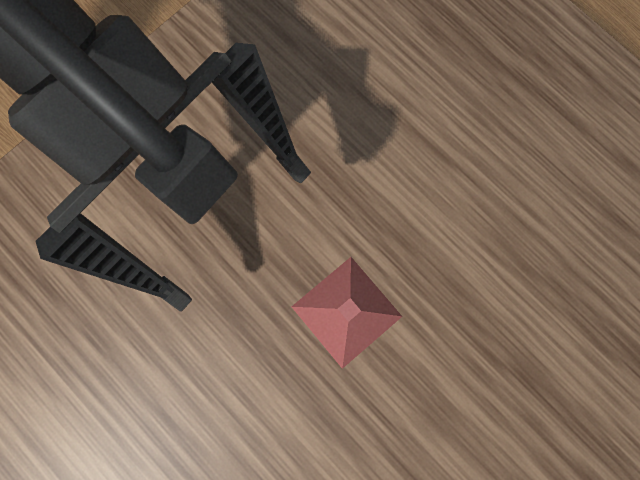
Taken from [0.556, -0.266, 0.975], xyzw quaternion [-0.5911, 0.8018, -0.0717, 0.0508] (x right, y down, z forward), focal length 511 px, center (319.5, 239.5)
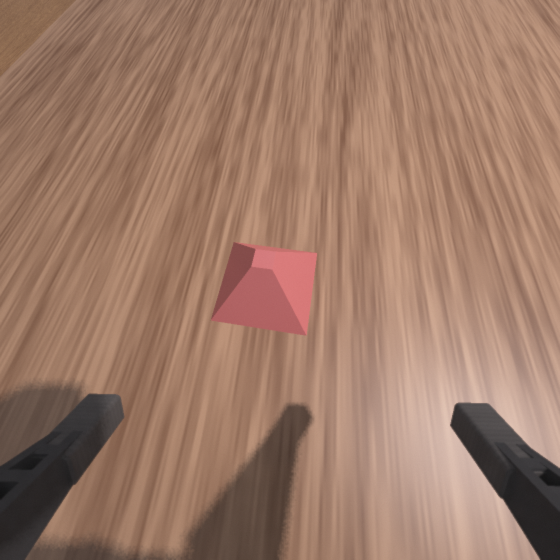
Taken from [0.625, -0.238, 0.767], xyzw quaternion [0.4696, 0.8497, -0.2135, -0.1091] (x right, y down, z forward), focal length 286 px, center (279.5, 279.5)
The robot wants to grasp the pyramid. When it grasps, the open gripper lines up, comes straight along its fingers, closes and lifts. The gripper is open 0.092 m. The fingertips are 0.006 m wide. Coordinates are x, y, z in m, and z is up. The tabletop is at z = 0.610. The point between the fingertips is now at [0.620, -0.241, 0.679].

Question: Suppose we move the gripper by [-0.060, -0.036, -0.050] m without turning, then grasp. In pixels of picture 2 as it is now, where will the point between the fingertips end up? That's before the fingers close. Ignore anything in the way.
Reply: [286, 277]

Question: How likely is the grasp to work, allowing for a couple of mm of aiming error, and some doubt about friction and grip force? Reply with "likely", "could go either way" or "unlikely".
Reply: could go either way

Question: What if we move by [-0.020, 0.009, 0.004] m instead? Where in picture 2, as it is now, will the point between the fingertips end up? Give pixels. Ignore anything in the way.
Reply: [348, 363]

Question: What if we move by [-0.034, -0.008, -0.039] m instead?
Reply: [309, 334]

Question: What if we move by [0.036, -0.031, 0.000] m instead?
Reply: [110, 466]

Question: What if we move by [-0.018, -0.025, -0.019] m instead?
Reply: [254, 331]

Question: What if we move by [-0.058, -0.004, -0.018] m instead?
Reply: [350, 279]

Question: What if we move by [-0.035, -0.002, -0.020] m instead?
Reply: [327, 327]

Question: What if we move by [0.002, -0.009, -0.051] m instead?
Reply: [265, 408]
